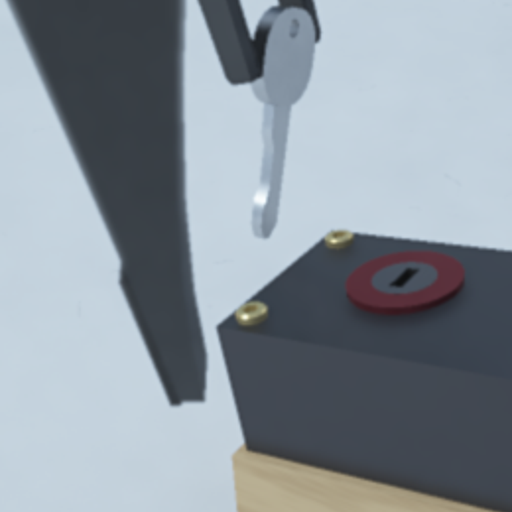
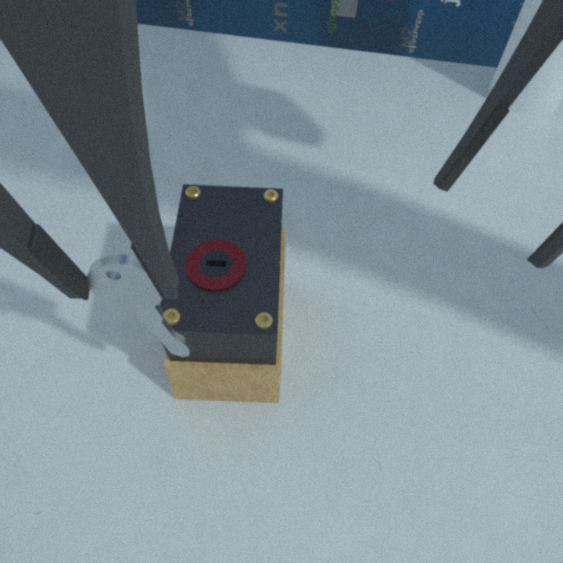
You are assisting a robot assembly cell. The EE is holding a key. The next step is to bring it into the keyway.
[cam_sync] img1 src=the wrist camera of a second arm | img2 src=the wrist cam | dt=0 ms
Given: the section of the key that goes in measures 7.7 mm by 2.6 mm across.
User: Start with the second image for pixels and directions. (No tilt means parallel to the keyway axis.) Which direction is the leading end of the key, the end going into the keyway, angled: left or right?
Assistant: right
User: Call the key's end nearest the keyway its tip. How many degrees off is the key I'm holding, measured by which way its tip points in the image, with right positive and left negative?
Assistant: 14°
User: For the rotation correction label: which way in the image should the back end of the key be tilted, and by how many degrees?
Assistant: Right, 14°
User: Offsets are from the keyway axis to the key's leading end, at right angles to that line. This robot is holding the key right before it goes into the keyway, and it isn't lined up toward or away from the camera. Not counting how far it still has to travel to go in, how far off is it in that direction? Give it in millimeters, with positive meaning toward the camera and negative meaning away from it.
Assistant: +35.6 mm
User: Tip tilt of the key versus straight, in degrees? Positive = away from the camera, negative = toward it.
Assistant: -15°
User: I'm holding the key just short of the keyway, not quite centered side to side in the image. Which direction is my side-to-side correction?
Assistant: Rightward.
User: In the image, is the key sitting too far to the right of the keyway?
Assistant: No
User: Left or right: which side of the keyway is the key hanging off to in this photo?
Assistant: left
